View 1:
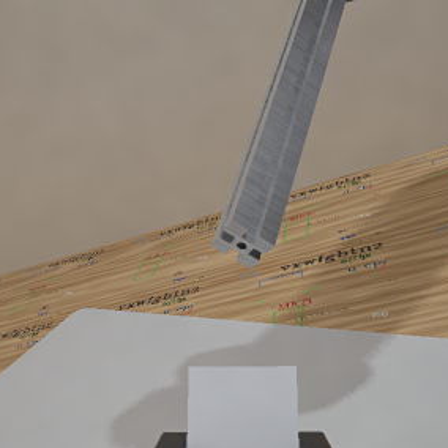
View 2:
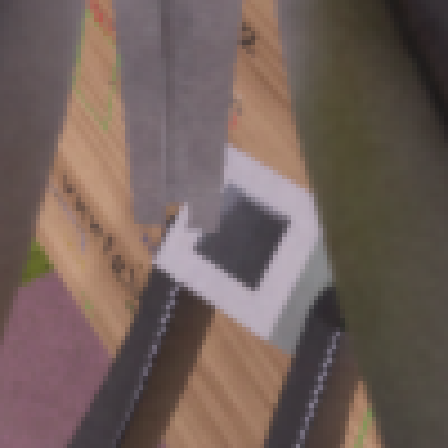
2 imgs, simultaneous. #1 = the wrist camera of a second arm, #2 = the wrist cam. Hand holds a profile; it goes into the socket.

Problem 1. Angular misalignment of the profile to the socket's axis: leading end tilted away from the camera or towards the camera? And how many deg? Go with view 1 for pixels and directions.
Towards, 10 degrees

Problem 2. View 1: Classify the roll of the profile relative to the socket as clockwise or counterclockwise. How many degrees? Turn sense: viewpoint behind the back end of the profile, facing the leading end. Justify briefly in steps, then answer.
Across its leading end, its midline runs from [220, 233] to [262, 257]
Matched to the socket, that would run from [218, 240] to [265, 251]
So it's rolled about 27° counterclockwise
So: Counterclockwise, 27 degrees

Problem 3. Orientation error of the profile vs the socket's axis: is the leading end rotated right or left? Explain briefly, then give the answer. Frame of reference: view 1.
Leading end at [241, 246]
50 mm back along its center line: [293, 85]
If it were straight, that would be at [240, 47]
The difference has a component of 54.1 px right
At about 4.25 px/mm, that's 54.1 / 4.25 = 12.7 mm
Its back end leans asin(12.7 / 50) = 15° that way, so its leading end points left
So: Left
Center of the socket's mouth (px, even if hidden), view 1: [242, 380]
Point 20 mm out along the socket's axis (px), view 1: [242, 284]
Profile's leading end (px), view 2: [179, 184]
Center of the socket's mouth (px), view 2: [241, 235]
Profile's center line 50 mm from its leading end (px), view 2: [180, 50]
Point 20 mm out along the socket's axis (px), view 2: [199, 201]
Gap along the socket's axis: 28.6 mm
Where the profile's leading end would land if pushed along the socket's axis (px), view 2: [241, 234]
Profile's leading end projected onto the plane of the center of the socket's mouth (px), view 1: [242, 380]
